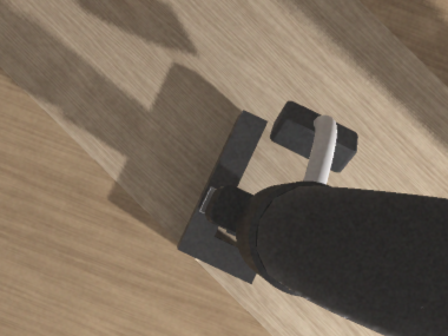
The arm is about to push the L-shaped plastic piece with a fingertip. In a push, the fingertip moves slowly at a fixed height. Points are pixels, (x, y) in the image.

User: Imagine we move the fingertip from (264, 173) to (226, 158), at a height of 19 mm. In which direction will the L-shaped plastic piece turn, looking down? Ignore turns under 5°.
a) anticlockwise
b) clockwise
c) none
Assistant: a
